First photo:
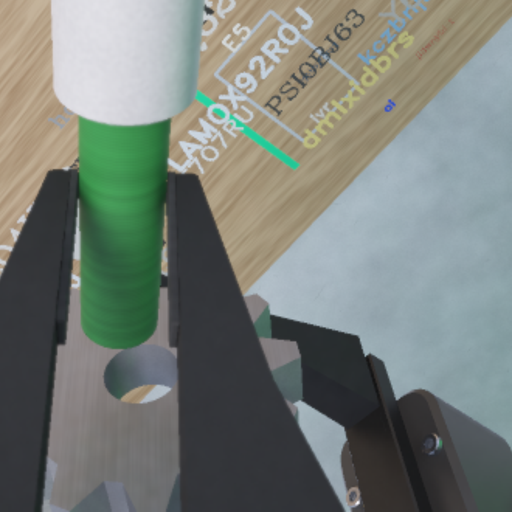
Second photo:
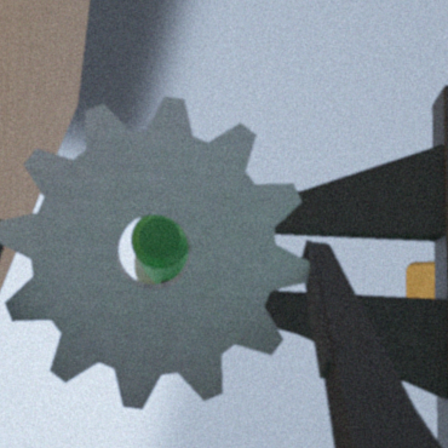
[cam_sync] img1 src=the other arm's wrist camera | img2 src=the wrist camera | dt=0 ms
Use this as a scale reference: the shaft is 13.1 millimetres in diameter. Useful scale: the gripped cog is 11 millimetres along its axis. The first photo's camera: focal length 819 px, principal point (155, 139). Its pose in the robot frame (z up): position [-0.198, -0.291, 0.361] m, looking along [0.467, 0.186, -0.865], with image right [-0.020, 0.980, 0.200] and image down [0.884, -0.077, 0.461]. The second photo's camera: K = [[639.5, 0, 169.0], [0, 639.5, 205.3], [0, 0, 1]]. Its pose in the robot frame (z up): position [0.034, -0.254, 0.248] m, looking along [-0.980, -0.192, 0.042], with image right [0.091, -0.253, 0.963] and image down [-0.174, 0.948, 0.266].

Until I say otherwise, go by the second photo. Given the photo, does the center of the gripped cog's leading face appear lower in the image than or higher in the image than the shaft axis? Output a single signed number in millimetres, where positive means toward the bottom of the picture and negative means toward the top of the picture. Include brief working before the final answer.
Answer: Leading end at (154, 249), shaft at (159, 237)
Gap along the axis ≈ 11.9 mm
Pushed straight on, it lands at (157, 257)
Its miss has a component of 19.3 px toward the bottom of the picture
Scale that way ≈ 4.56 px/mm
Offset = 19.3 / 4.56 = 4.2 mm
Answer: +4.2
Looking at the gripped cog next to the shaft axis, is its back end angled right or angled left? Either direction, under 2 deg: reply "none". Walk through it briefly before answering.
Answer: Leading end at (154, 249)
10 mm back along its center line: (153, 251)
If it were straight, that would be at (151, 241)
The difference has a component of 2.6 px right
At about 5.45 px/mm, that's 2.6 / 5.45 = 0.5 mm
Its back end leans asin(0.5 / 10) = 3° that way, so its leading end points left
Answer: Right
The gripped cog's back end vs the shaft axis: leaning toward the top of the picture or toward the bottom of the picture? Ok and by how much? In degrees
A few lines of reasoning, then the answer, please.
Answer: Leading end at (154, 249)
10 mm back along its center line: (153, 251)
If it were straight, that would be at (151, 241)
The difference has a component of 9.6 px toward the bottom of the picture
At about 5.41 px/mm, that's 9.6 / 5.41 = 1.8 mm
Its back end leans asin(1.8 / 10) = 10° that way, so its leading end points toward the top of the picture
Answer: Down, 10 deg
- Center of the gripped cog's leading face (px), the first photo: (141, 372)
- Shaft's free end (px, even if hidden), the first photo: (118, 327)
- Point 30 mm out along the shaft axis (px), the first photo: (115, 435)
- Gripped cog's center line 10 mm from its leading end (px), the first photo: (148, 410)
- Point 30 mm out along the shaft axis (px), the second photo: (151, 210)
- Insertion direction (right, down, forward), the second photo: [0.03, 0.21, 0.98]
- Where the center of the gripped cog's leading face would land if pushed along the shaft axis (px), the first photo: (143, 326)
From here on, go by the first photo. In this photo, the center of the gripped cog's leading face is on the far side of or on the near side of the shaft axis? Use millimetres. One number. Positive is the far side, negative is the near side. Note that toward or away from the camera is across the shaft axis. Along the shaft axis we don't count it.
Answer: +0.3
